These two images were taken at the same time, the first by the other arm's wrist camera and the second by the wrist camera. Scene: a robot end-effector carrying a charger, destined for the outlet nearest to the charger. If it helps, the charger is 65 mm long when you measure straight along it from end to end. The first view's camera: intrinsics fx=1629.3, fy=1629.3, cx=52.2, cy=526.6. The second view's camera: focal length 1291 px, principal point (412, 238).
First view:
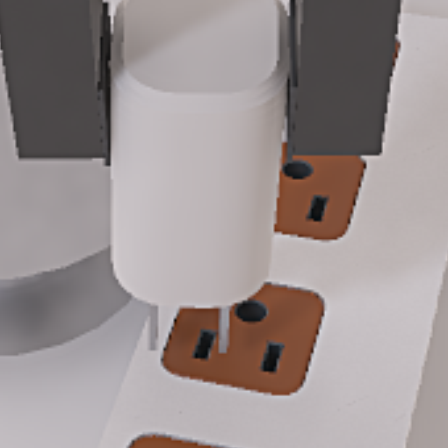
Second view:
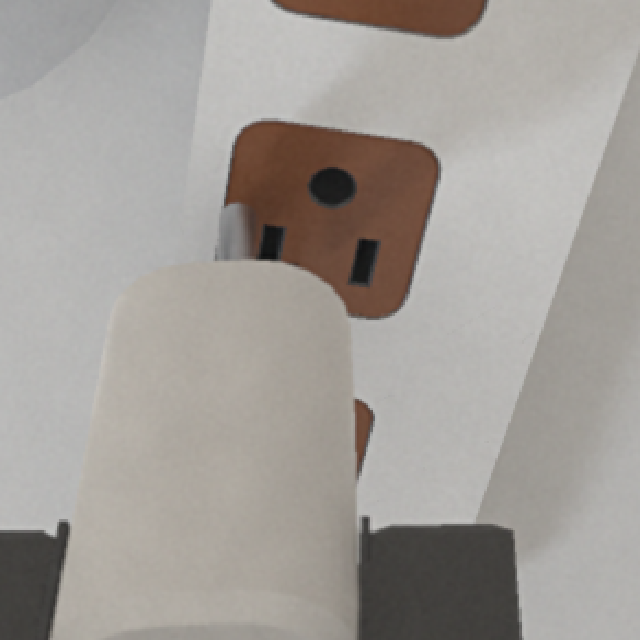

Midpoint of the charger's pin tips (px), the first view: (188, 319)
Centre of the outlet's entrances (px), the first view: (244, 331)
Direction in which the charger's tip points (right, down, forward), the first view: [0.04, 0.57, 0.82]
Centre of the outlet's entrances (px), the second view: (324, 225)
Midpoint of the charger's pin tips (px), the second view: (243, 251)
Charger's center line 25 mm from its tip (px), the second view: (233, 392)
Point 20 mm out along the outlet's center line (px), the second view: (325, 320)
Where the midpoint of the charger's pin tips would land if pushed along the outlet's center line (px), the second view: (244, 234)
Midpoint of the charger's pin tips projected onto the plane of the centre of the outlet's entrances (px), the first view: (187, 333)

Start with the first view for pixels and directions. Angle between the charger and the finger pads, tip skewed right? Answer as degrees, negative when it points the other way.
-2

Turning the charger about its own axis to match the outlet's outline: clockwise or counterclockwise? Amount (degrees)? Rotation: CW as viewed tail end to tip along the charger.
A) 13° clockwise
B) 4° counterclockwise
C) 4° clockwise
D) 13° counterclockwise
A

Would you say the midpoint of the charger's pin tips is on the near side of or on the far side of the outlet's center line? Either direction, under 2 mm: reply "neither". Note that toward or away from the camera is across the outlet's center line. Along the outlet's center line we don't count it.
neither

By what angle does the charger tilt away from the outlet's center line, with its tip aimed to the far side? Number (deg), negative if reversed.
4

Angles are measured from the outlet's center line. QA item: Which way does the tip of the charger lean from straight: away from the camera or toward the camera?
The tip leans 4° away from the camera.

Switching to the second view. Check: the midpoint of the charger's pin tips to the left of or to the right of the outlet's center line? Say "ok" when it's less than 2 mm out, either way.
Left

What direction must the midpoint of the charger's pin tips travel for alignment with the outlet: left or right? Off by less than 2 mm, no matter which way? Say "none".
Right
